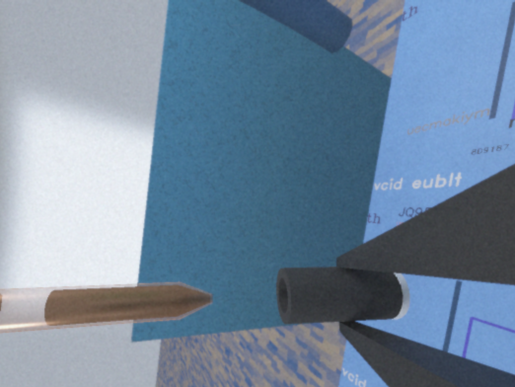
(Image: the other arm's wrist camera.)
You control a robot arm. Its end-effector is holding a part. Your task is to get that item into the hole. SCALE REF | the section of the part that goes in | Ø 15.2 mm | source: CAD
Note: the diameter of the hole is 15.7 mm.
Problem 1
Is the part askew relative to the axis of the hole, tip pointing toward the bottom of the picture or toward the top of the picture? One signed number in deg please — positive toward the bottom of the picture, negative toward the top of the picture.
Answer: -1
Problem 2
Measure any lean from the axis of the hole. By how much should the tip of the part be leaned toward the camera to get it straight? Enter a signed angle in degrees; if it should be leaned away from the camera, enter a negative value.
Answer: 9°
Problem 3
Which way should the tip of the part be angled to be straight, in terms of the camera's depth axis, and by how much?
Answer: Toward the camera, 9°
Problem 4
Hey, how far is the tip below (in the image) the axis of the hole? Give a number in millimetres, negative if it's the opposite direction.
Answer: +0.3
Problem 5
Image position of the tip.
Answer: (212, 298)
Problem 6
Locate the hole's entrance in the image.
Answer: (282, 295)
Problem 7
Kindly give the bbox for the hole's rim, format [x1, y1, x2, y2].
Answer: [278, 277, 287, 313]
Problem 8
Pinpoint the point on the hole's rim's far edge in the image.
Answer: (278, 295)
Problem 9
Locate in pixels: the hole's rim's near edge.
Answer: (287, 295)
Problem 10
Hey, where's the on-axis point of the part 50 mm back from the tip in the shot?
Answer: (81, 305)
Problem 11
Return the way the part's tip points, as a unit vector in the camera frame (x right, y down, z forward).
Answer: [0.97, 0.01, 0.26]
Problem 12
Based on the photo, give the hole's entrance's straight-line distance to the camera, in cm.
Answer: 11.4 cm
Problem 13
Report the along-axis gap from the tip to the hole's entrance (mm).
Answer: 32.0 mm
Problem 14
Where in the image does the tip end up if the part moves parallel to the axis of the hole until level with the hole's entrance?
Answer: (283, 296)
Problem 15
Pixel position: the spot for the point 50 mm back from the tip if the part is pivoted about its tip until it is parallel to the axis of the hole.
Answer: (90, 302)
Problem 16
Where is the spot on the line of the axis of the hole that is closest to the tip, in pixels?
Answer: (212, 297)
